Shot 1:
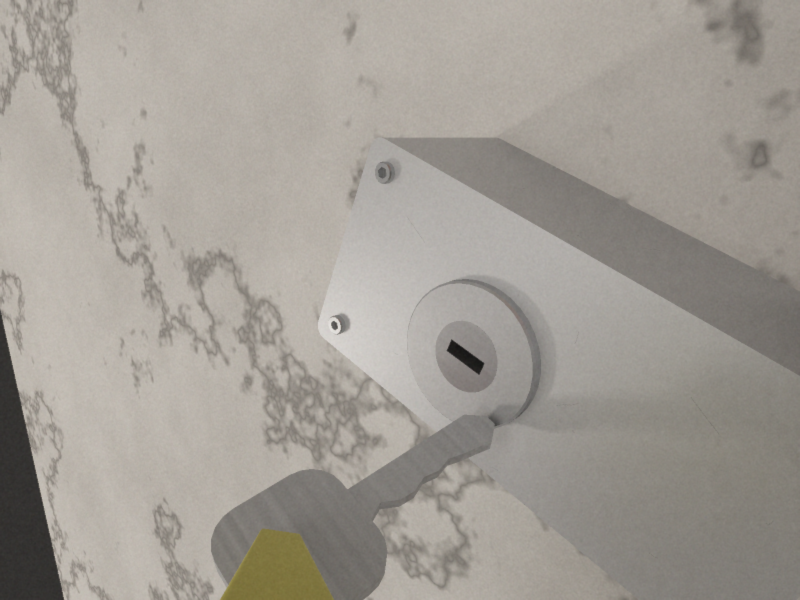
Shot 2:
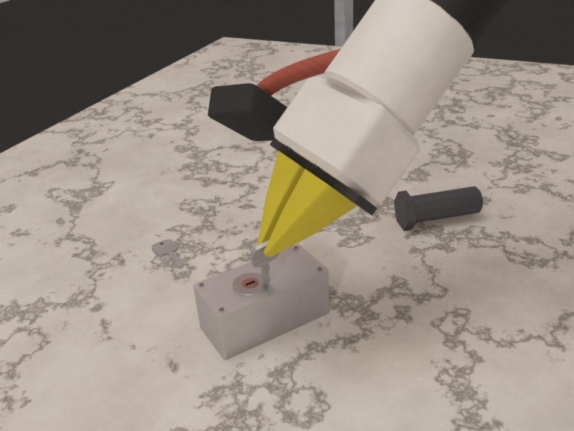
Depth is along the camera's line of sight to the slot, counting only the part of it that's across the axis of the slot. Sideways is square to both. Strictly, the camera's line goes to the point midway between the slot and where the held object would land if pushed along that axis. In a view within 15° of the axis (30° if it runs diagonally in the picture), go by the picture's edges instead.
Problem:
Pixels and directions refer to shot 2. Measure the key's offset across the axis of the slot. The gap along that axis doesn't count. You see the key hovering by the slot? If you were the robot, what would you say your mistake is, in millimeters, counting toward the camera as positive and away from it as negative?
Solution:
+2.9 mm
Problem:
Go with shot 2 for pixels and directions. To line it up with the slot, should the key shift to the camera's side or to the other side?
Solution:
the other side
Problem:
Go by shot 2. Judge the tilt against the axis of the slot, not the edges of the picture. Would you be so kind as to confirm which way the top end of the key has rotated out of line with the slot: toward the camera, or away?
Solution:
Toward
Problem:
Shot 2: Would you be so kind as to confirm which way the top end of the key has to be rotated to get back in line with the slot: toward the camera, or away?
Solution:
Away
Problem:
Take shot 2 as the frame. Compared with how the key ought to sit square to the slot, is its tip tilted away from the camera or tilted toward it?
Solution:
Away from the camera
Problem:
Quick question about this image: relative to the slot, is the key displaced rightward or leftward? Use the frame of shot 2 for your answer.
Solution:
It's displaced rightward.
